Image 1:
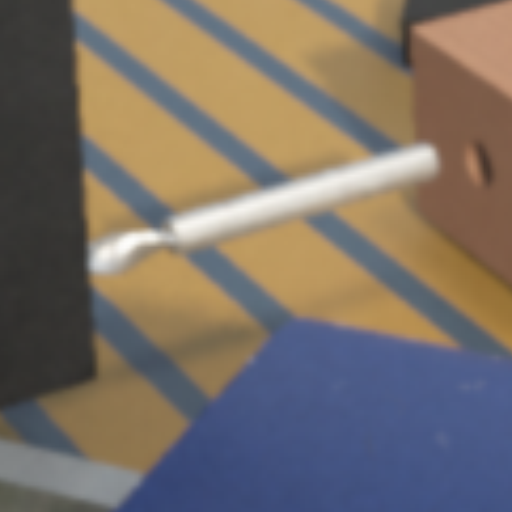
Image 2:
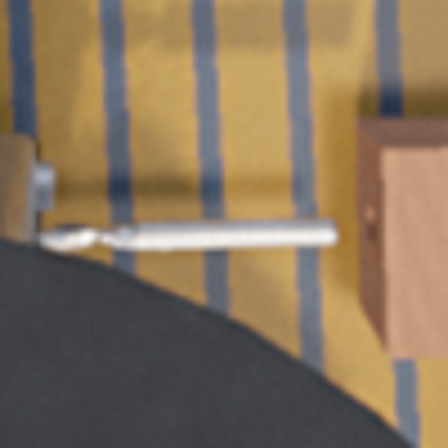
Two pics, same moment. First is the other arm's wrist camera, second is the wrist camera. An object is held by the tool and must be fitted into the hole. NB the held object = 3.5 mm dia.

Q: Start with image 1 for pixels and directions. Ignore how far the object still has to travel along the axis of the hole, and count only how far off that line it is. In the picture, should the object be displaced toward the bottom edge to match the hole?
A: Yes
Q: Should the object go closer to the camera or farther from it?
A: Farther
